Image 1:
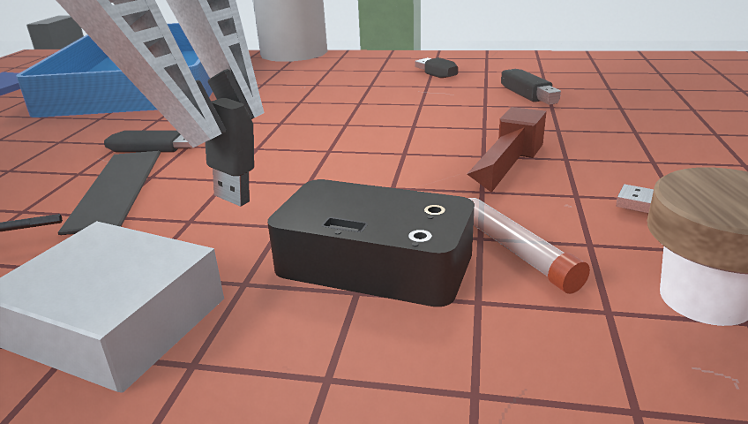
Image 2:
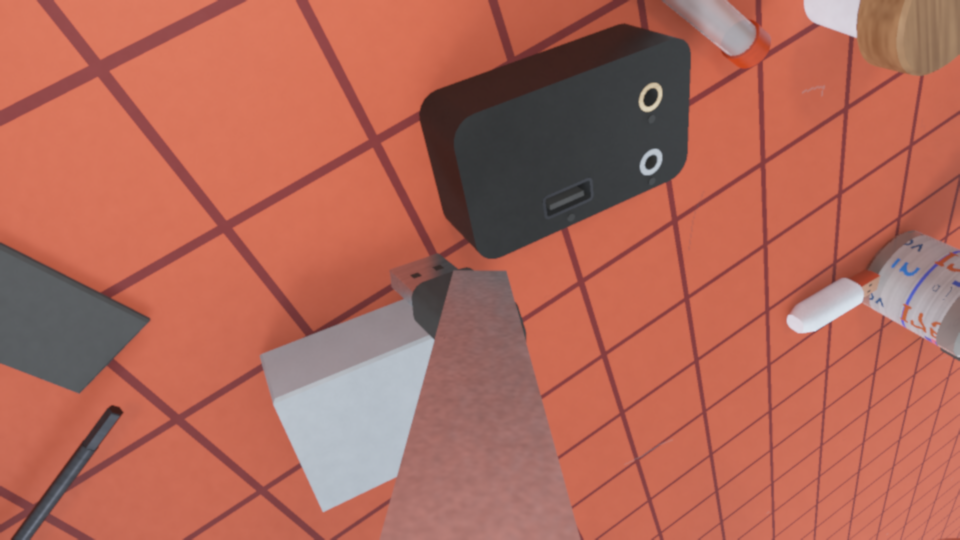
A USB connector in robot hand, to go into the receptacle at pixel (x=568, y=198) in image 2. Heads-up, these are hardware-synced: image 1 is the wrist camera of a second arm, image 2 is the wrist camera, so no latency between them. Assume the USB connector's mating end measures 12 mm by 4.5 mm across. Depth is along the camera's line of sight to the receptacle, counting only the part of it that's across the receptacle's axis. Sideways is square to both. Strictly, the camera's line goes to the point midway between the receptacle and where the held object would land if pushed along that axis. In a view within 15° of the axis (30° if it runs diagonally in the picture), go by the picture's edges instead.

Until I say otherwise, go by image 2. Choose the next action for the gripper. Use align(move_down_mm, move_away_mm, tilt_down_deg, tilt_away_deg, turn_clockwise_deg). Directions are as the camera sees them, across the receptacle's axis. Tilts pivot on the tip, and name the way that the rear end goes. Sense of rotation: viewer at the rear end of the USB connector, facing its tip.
align(-35.5, 20.9, 7, -3, -11)
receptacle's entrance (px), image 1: (344, 224)
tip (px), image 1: (231, 198)
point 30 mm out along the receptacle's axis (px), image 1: (338, 133)
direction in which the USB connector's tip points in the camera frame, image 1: [-0.09, 0.86, 0.50]
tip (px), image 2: (415, 269)
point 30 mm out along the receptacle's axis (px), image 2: (651, 257)
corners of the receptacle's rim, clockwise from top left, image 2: (545, 199), (589, 179), (591, 197), (547, 217)
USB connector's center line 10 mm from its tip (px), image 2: (438, 289)
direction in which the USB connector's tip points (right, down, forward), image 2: [-0.55, -0.42, 0.72]
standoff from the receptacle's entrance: 0.27 cm
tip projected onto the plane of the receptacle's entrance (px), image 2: (410, 263)
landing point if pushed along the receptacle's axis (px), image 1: (233, 206)

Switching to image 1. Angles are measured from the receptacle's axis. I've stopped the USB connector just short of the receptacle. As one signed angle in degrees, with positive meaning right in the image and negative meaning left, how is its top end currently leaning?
7°

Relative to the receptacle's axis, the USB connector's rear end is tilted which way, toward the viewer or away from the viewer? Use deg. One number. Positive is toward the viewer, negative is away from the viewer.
3

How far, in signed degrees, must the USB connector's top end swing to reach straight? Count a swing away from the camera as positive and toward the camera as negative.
+3°
